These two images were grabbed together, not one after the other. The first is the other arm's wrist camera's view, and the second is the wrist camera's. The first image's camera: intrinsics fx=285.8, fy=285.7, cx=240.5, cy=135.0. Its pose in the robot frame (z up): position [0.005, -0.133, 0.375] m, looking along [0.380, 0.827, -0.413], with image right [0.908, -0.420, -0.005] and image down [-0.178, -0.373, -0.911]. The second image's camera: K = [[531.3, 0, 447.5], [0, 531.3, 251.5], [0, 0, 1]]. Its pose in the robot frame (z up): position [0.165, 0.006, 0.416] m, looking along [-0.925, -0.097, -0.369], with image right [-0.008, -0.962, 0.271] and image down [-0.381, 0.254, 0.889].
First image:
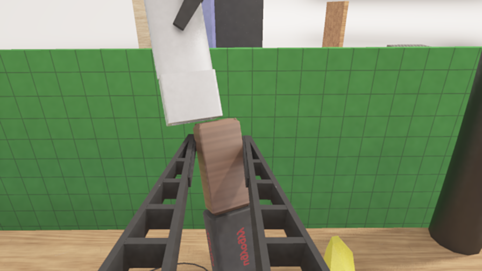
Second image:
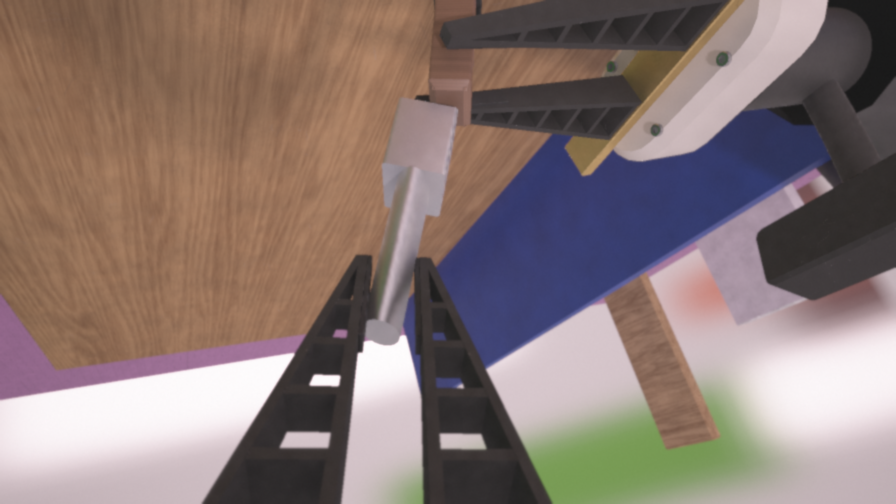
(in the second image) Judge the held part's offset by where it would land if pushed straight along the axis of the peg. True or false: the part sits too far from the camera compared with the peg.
True

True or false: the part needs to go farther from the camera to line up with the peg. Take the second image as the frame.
False

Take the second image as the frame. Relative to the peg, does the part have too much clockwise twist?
Yes.

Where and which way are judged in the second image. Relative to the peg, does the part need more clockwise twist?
No.

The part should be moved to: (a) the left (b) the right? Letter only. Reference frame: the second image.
b

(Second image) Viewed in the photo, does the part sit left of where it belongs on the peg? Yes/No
Yes

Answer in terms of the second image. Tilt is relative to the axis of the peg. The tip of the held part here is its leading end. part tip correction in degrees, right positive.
-6

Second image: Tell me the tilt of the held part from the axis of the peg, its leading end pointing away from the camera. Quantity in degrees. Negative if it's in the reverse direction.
0
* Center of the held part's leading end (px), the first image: [194, 121]
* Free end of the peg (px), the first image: [215, 120]
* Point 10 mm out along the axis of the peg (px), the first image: [211, 98]
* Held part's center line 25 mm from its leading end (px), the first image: [184, 68]
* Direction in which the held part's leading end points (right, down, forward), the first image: [0.17, 0.99, 0.01]
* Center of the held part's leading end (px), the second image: [426, 128]
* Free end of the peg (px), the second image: [450, 108]
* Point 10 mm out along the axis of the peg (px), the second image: [447, 139]
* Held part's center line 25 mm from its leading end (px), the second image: [410, 204]
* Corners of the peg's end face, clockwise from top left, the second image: [431, 87], [466, 88], [466, 127], [435, 127]
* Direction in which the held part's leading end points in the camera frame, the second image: [0.17, -0.91, 0.39]
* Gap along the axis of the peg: 1 mm
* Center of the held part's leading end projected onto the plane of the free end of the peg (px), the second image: [427, 125]
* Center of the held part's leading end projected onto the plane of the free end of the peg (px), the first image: [194, 123]
